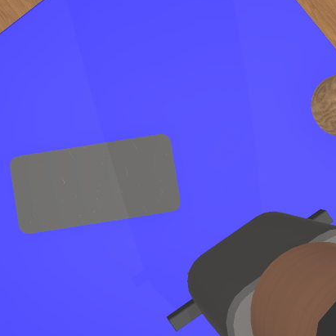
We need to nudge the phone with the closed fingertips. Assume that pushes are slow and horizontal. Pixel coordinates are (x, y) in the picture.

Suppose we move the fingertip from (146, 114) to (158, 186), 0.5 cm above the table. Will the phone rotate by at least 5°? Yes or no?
Yes
